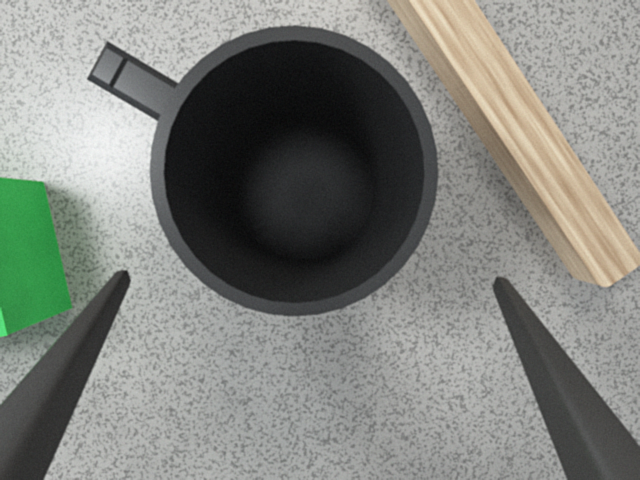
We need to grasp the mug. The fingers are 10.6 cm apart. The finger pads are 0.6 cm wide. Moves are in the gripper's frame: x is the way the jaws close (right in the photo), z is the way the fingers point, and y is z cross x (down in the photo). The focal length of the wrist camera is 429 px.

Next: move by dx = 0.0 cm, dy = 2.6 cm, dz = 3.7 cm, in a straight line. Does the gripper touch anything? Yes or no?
No
